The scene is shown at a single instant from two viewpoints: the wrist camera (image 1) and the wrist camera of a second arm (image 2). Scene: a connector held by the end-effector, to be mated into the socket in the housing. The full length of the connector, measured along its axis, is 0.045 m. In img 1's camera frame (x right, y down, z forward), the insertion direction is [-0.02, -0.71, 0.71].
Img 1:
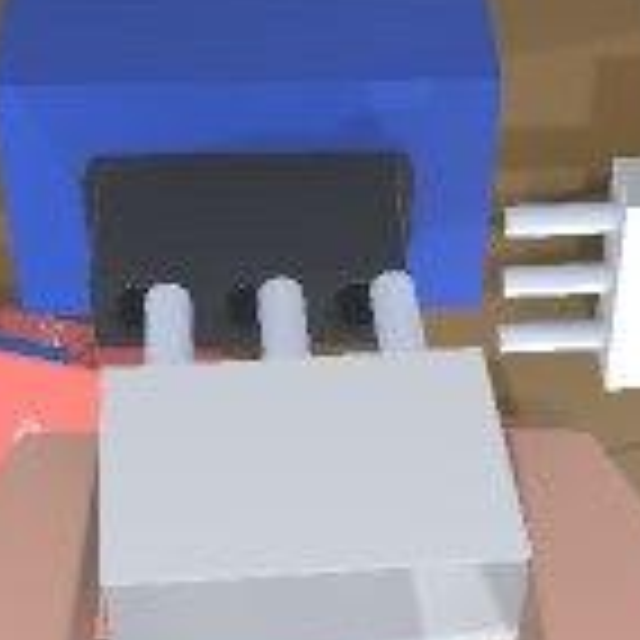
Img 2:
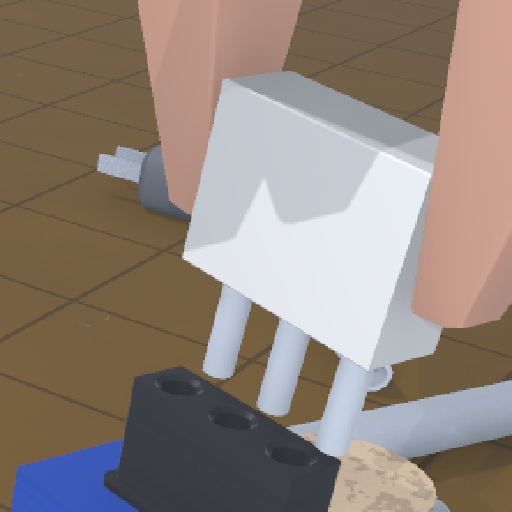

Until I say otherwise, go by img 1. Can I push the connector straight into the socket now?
Not yet. Swing the connector's tail end 3° to the left, pivoting on its tip. Shift the connector 3 mm to the left and 4 mm further from the camera. Then slide it straight in.
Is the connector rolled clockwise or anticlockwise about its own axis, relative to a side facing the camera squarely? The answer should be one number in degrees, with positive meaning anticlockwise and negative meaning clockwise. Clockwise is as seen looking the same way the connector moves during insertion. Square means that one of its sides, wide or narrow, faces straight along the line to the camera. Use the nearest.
-4
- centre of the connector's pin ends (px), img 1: (280, 294)
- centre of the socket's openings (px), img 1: (249, 310)
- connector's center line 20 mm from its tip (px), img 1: (294, 424)
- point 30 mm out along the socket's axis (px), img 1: (249, 509)
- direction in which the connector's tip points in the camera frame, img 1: [-0.08, -0.71, 0.70]
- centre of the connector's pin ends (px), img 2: (272, 407)
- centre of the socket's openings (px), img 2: (233, 418)
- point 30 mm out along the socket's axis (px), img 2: (274, 229)
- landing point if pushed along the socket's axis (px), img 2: (268, 422)
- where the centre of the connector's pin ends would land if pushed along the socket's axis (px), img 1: (279, 280)
